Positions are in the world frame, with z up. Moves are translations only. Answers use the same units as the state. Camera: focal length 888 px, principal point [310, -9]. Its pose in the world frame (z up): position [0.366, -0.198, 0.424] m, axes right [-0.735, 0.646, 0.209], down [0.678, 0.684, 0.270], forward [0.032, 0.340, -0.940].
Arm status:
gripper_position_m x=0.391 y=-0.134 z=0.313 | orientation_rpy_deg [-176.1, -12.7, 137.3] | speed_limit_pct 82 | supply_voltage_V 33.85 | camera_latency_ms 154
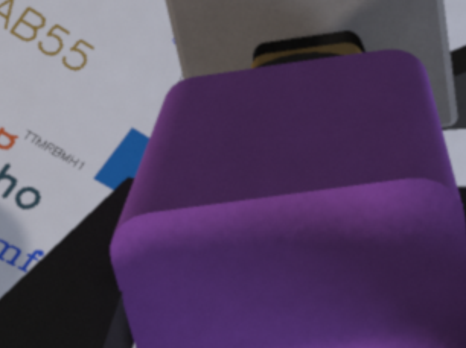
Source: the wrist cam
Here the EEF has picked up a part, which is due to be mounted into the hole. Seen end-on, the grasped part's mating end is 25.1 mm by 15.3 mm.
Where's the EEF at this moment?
x=0.391 y=-0.134 z=0.313

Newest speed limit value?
82%

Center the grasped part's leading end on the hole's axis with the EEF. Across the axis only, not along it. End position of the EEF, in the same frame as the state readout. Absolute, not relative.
x=0.391 y=-0.134 z=0.313

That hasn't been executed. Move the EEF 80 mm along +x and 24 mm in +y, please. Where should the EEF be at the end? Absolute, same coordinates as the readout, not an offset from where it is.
x=0.471 y=-0.110 z=0.313
